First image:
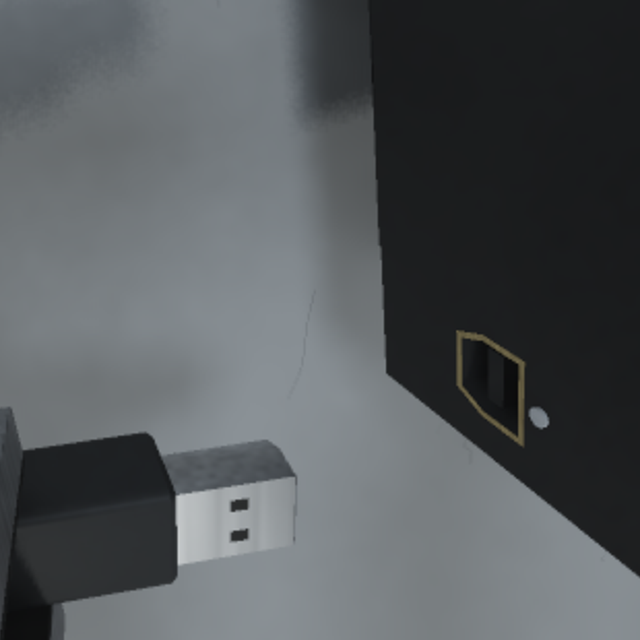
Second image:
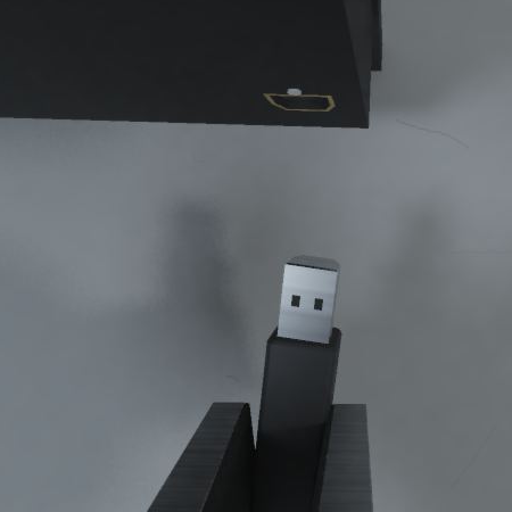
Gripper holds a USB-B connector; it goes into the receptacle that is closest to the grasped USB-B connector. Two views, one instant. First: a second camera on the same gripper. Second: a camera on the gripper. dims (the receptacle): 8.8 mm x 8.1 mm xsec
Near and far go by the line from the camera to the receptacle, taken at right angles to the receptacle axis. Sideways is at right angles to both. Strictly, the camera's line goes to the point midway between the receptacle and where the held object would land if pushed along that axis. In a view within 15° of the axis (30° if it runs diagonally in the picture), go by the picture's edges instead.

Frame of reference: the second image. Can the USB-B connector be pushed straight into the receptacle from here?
Not yet. Tilt the USB-B connector's tail end 4 deg to the right and 10 deg toward the viewer, pivoting on its tip. Move the USB-B connector 2.9 mm to the left. Then slide it straight in.
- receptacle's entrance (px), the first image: (489, 380)
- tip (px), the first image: (282, 485)
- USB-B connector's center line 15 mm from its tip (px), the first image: (133, 509)
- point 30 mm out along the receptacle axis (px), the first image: (233, 479)
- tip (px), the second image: (315, 261)
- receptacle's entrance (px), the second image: (302, 103)
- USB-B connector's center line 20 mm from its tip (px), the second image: (301, 379)
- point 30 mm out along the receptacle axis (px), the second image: (295, 293)
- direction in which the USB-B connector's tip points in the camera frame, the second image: [0.14, -0.98, -0.17]
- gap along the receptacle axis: 24.9 mm
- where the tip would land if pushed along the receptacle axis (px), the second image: (321, 103)
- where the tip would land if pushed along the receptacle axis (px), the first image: (489, 404)
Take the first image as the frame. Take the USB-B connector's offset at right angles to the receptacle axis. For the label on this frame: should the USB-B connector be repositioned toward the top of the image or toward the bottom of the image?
Top
